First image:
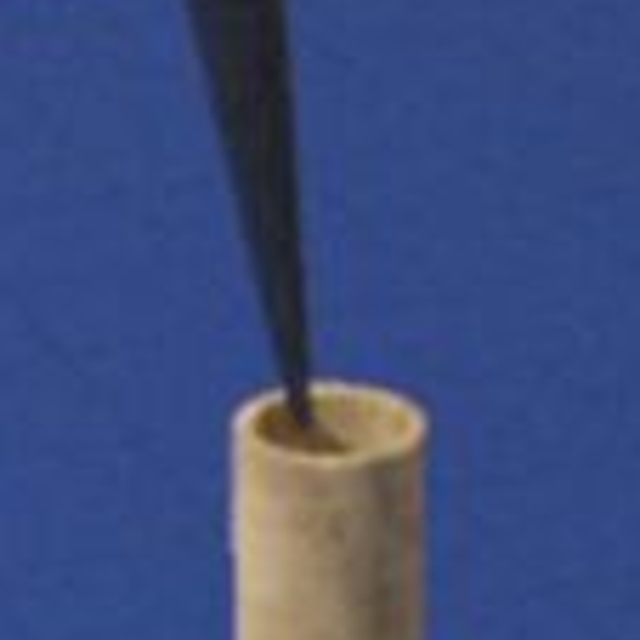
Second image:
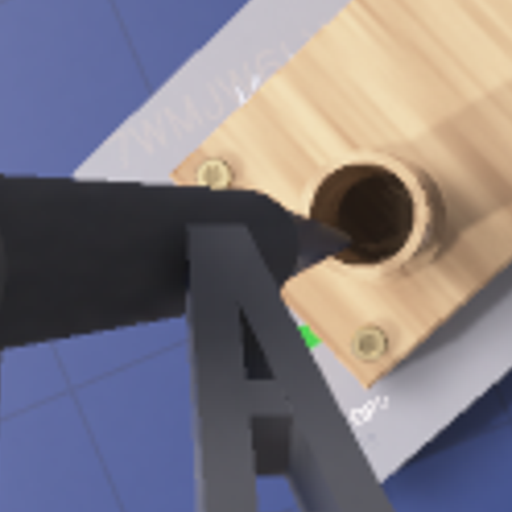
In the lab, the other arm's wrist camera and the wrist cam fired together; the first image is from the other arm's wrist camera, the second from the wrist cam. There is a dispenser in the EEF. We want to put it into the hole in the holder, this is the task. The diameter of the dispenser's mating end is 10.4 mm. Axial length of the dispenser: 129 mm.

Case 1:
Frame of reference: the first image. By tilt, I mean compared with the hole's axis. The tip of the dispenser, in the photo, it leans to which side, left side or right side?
right
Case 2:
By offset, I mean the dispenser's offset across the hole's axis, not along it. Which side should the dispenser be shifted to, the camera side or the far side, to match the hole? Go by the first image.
The far side, 3 mm.
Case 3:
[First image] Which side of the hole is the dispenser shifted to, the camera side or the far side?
The camera side, 3 mm.
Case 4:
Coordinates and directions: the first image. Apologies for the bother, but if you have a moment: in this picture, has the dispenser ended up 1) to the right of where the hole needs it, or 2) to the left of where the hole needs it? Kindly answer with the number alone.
2
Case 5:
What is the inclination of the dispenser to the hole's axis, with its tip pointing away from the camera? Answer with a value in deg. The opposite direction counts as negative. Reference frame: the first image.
0.5
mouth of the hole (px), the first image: (328,424)
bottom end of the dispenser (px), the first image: (303,427)
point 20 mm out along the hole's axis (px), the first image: (328,205)
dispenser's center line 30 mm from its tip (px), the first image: (250,92)
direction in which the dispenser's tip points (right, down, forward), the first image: [0.14, 0.87, 0.47]
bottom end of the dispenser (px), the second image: (344,240)
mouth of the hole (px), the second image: (362,214)
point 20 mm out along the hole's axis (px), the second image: (352,212)
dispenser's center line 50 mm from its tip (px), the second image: (246,246)
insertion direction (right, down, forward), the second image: [0.21, -0.05, 0.98]
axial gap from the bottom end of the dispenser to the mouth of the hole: 1 mm
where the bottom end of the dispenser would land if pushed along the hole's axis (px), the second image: (344,240)
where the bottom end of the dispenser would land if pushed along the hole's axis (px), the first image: (303,440)
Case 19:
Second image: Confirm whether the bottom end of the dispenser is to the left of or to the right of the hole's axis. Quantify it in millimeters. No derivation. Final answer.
left, 2 mm
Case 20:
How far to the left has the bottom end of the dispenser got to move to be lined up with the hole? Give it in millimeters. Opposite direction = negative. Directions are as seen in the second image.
-2
